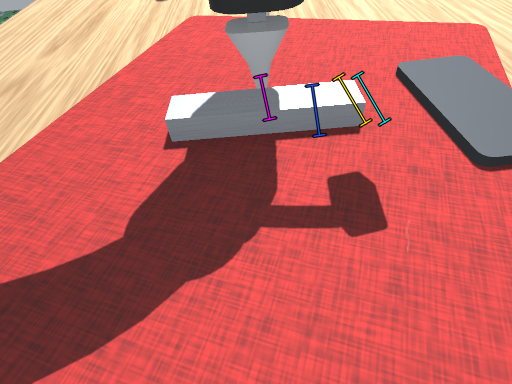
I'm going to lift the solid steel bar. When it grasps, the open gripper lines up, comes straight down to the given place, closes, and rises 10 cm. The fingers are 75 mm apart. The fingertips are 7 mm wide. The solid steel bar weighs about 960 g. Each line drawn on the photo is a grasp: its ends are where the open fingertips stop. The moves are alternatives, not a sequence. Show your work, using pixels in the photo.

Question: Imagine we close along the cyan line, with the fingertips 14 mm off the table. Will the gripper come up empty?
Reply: Open fingertips: (357, 75) and (384, 121)
Way in: clear.
Between the pads: nothing. They close 6 mm to the side of it.
Answer: Yes.

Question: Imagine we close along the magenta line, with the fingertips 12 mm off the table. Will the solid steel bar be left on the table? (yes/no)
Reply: Open fingertips: (260, 76) and (269, 119)
Way in: a finger hits the solid steel bar at (273, 108).
Answer: yes
